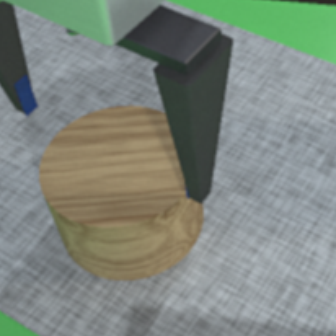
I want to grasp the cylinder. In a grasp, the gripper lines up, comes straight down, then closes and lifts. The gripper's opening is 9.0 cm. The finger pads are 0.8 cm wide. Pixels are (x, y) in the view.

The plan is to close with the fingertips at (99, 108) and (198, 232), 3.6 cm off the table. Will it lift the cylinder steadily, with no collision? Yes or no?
Yes
